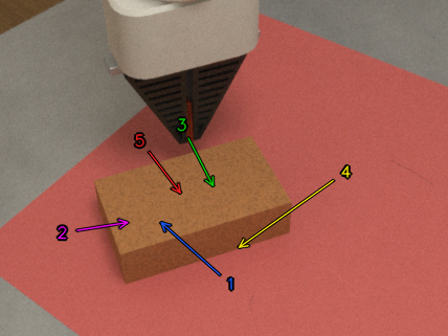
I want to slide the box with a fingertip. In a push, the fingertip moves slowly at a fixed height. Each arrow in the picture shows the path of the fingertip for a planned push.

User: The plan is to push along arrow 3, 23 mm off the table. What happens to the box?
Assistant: It slides, and turns clockwise by about 15° (seen from above).
